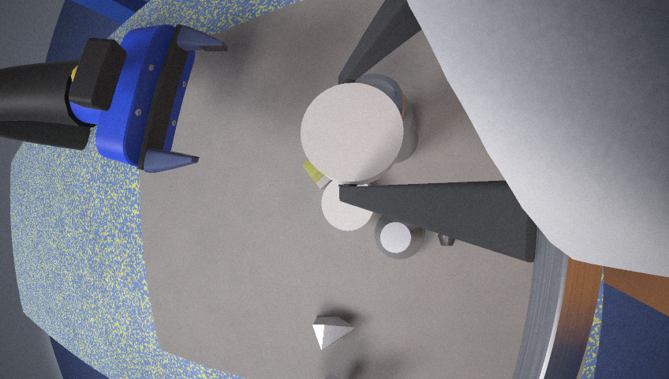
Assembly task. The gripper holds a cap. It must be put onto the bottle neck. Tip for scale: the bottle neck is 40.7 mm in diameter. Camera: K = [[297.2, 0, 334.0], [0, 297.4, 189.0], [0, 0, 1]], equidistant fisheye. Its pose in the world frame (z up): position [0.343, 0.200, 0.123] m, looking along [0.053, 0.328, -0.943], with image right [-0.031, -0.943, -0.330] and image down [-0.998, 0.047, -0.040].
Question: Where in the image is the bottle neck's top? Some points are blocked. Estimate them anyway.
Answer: (369, 104)

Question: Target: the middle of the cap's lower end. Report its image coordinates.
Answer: (354, 139)

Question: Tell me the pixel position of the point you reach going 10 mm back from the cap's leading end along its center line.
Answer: (352, 134)

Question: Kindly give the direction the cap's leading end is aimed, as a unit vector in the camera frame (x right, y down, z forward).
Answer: [0.14, 0.09, 0.99]

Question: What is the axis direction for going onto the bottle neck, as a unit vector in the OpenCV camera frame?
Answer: [0.33, 0.04, 0.94]

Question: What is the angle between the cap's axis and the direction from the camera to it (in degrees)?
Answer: 15

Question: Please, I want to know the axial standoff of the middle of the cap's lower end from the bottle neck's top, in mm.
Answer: 19.9

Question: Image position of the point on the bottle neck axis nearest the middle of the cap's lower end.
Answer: (361, 92)

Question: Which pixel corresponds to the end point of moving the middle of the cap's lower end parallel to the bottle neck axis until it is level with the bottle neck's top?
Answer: (363, 146)

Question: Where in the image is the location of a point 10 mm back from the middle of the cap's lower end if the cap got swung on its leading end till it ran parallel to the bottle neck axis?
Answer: (348, 135)

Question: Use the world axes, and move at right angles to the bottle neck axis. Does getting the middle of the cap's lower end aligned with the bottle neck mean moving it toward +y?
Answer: No

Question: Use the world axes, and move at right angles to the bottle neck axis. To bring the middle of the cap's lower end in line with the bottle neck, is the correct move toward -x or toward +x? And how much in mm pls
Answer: 24.5 mm +x

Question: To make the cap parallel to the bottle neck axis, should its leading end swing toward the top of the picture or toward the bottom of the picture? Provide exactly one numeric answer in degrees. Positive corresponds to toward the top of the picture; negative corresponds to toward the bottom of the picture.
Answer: 3

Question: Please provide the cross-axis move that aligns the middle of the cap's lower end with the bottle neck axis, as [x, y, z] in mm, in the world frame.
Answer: [24.5, -4.7, 0.0]

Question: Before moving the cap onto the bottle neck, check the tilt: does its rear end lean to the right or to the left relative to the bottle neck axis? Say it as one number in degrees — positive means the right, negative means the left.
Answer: 11

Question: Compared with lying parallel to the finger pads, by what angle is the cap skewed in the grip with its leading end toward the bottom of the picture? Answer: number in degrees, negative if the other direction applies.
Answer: 5

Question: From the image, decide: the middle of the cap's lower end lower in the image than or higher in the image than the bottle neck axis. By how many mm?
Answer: 24.6 mm lower

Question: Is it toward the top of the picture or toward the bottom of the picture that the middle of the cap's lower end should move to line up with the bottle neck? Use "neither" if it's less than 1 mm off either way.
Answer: Up

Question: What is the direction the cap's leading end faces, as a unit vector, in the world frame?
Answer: [-0.04, 0.19, -0.98]
